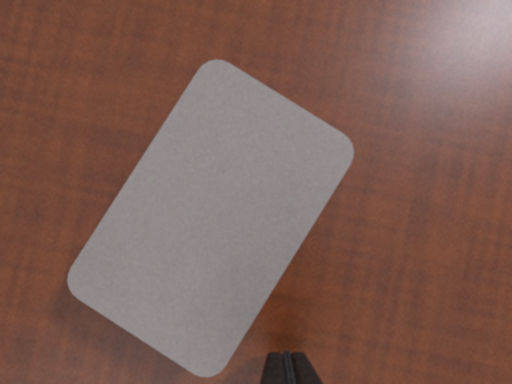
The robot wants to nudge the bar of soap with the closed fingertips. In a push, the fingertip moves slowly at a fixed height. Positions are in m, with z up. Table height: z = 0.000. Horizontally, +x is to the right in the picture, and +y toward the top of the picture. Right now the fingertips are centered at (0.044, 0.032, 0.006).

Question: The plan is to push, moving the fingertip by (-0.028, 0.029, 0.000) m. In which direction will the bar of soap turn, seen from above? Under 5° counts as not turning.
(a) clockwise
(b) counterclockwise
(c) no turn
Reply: a

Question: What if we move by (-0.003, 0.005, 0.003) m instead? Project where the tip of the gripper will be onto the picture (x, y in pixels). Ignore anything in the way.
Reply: (277, 349)
